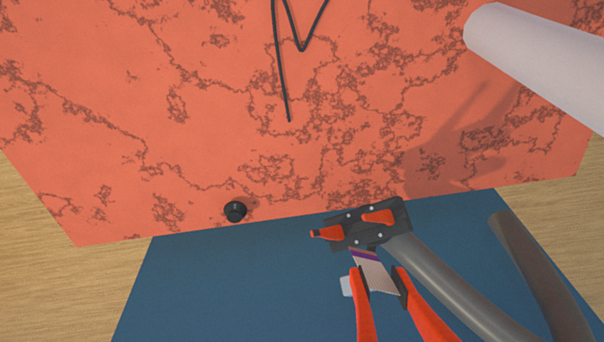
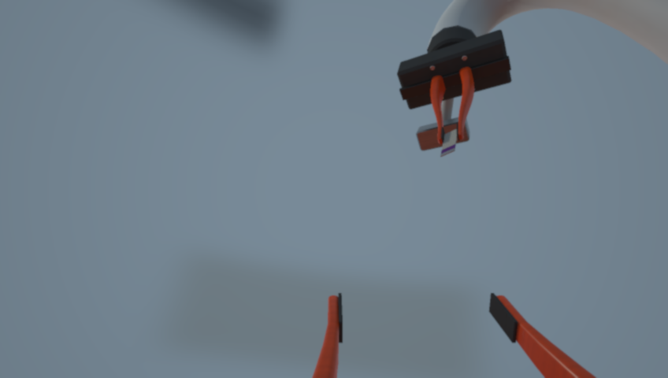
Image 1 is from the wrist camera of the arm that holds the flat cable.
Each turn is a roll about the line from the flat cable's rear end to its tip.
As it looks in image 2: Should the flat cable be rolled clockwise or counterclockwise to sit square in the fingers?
clockwise
